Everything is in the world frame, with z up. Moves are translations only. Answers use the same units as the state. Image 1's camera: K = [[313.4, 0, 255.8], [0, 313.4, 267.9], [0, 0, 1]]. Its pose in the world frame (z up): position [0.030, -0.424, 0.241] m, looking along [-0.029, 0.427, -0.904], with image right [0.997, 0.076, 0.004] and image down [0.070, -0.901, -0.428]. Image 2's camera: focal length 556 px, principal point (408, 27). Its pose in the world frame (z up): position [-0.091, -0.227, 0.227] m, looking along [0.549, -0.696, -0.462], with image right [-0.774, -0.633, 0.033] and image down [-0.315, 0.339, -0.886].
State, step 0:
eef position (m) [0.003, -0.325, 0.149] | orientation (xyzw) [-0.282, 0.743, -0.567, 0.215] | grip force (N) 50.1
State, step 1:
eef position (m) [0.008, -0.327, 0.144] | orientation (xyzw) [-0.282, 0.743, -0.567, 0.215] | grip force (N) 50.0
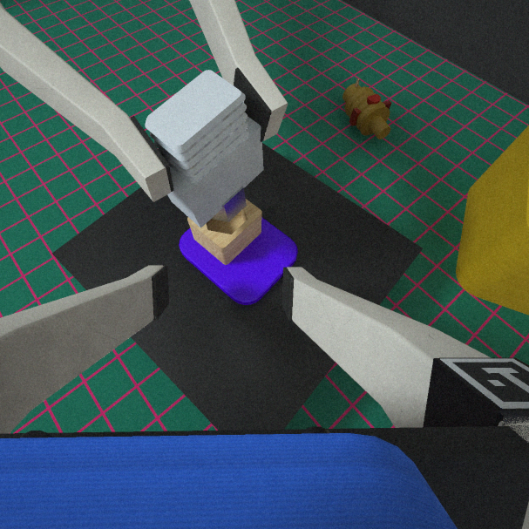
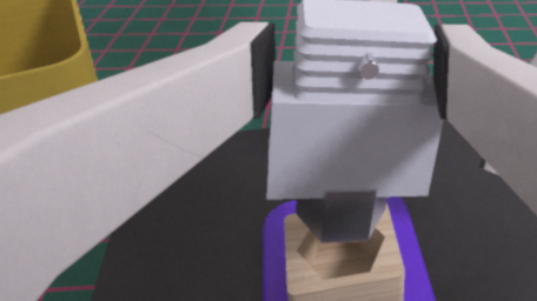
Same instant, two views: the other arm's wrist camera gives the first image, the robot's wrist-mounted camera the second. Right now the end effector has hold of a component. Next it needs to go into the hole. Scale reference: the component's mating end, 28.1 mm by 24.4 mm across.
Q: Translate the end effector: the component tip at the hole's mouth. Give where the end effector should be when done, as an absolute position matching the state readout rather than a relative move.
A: [0.008, -0.327, 0.131]

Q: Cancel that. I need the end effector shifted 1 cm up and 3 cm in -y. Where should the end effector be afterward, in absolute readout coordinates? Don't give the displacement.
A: [0.008, -0.357, 0.154]
